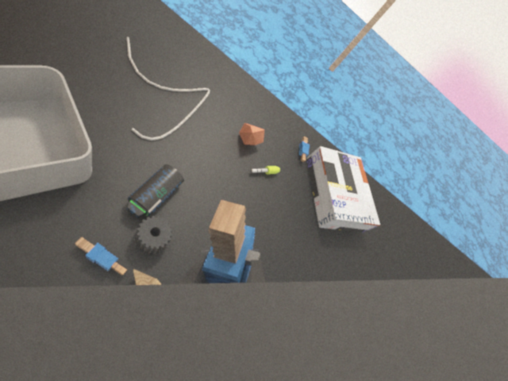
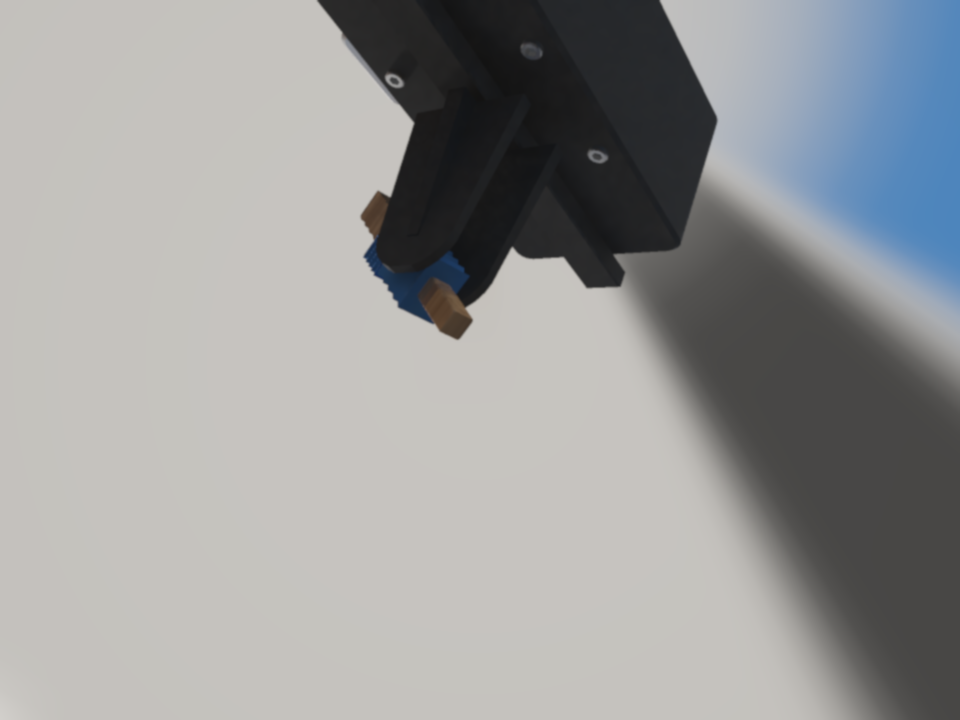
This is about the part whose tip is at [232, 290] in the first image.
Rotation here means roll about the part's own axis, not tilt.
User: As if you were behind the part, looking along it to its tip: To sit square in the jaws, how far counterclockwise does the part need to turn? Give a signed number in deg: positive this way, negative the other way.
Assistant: 17
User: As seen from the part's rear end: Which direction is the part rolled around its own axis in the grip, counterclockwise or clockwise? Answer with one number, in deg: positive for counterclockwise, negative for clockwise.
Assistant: -17
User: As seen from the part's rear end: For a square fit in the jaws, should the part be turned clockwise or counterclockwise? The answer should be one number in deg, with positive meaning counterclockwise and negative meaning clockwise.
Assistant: 17
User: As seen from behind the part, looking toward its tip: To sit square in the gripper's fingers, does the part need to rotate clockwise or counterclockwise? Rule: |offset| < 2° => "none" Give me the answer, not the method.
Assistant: counterclockwise
